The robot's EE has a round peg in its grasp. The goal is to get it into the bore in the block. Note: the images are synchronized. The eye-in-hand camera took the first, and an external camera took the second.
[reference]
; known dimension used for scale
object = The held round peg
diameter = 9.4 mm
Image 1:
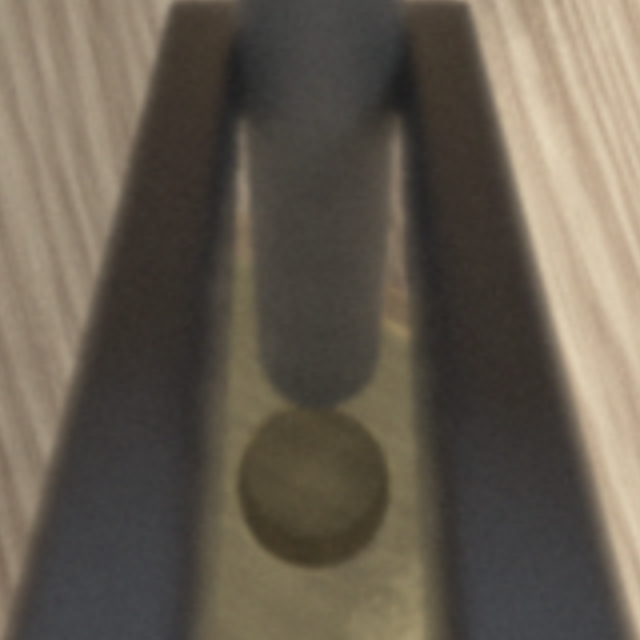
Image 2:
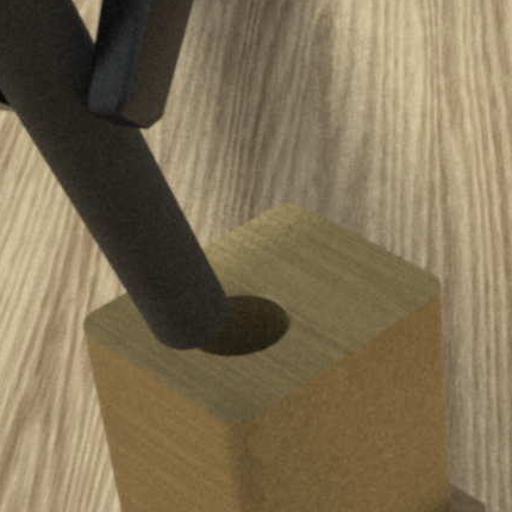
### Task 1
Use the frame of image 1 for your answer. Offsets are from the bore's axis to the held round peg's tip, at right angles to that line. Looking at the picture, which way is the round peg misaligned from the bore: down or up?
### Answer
Up

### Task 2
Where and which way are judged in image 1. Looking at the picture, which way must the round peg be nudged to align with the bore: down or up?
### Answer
Down

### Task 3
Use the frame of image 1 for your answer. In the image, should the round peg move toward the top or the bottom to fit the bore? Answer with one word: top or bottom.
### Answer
bottom

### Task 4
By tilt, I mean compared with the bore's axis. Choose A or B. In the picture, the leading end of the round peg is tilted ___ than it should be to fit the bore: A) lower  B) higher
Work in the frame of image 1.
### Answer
A

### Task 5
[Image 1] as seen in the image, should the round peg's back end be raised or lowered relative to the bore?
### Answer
it should be lowered.

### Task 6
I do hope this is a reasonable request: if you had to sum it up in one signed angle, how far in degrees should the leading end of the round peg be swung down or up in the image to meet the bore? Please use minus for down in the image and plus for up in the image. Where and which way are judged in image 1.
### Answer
+24°
